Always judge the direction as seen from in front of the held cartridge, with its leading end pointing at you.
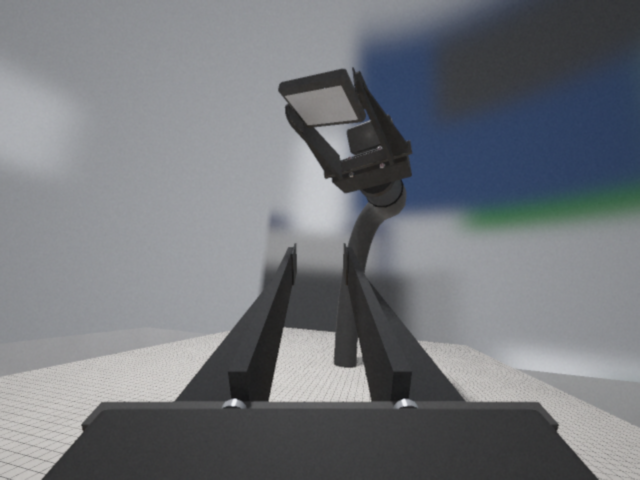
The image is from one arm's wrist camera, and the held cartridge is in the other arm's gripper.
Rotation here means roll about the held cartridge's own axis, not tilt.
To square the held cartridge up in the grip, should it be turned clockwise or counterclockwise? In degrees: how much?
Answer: 16° counterclockwise
